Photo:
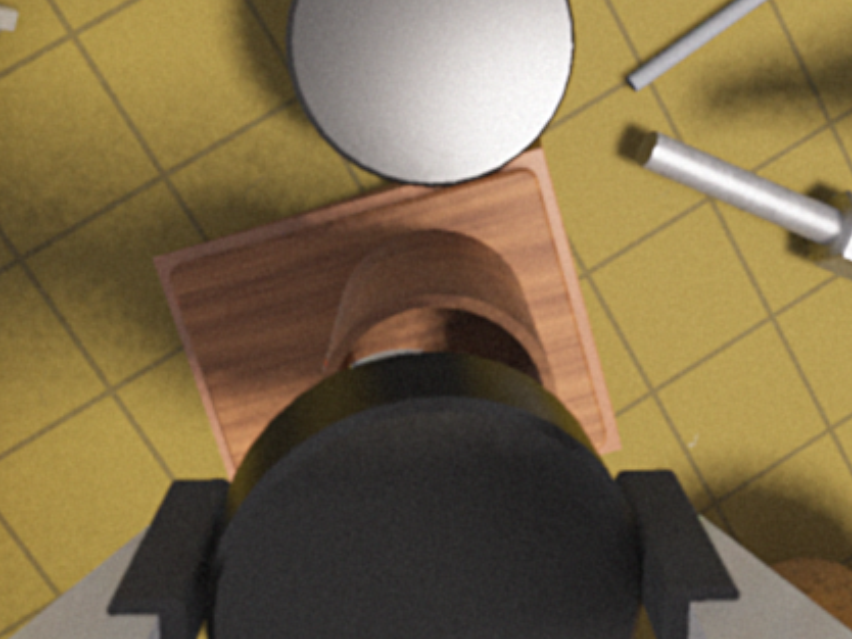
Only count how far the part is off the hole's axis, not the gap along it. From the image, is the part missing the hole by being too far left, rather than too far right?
Yes
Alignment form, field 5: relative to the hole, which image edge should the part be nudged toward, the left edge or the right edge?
Right edge
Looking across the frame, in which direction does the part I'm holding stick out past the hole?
To the left.
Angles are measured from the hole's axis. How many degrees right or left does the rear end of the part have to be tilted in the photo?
6° left.
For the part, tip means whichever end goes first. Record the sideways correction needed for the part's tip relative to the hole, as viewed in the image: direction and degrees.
Right, 6°
